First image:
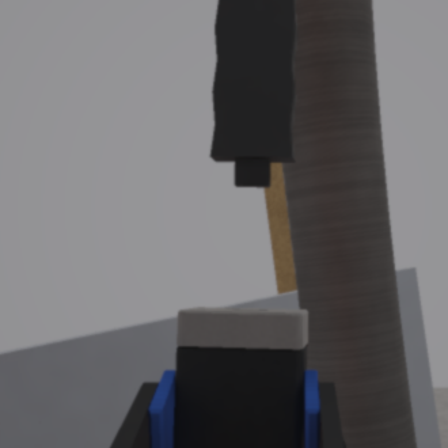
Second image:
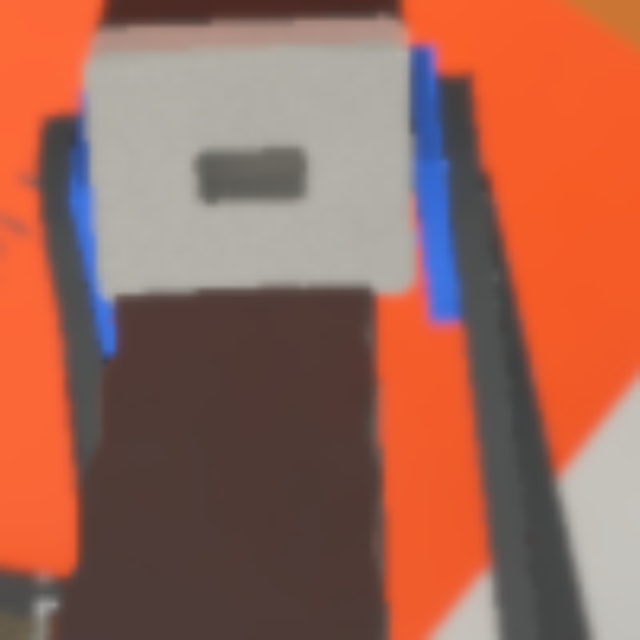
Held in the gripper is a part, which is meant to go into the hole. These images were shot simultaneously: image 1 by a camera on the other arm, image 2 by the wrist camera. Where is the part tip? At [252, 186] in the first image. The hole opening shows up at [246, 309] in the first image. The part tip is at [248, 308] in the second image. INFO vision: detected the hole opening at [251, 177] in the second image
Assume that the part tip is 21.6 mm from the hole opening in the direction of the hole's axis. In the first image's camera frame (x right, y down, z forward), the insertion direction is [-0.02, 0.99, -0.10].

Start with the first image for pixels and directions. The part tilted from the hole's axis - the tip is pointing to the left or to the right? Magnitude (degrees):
0 degrees
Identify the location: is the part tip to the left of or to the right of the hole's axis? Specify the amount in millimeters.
0 mm
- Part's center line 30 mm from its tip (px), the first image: [257, 21]
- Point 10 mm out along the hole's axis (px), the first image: [248, 252]
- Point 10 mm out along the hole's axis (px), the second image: [247, 234]
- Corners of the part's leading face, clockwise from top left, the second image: [193, 287], [302, 283], [304, 328], [195, 332]
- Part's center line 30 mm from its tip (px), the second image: [231, 560]
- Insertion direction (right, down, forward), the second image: [-0.02, -0.28, 0.96]
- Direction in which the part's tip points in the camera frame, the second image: [-0.02, -0.28, 0.96]
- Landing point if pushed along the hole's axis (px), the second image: [258, 176]
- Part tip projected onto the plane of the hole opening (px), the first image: [248, 309]
